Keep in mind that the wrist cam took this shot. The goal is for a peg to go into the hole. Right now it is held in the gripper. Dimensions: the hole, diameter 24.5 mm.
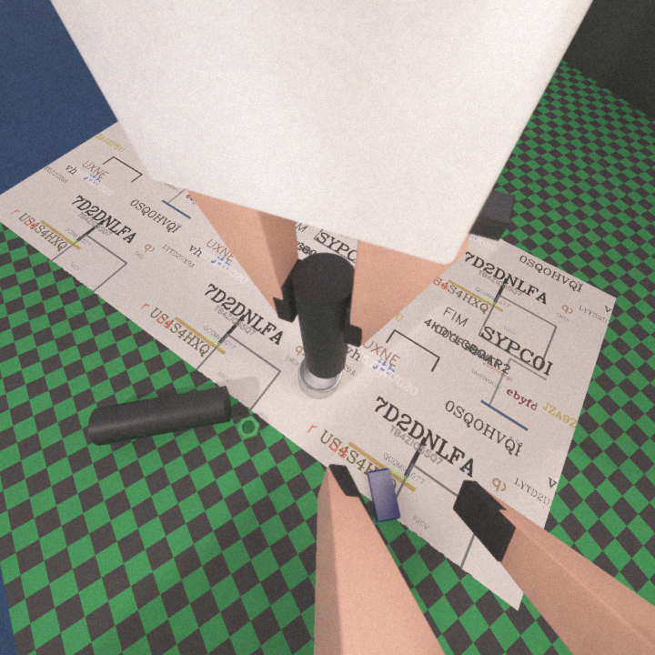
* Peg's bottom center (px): [325, 359]
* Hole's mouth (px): [320, 370]
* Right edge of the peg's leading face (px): [345, 363]
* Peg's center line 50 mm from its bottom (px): [324, 318]
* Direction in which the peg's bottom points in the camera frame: [0.02, 0.47, 0.88]
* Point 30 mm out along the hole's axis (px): [322, 356]
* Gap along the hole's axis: 27.1 mm
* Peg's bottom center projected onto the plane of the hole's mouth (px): [322, 372]
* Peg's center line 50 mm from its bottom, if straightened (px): [333, 325]

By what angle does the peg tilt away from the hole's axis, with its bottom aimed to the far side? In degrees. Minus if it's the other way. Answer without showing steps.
-3

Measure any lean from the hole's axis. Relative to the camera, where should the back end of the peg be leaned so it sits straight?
Toward the camera

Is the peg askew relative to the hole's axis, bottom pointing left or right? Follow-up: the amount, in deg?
Right, 5°

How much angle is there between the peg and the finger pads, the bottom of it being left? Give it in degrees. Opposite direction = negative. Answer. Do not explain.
0
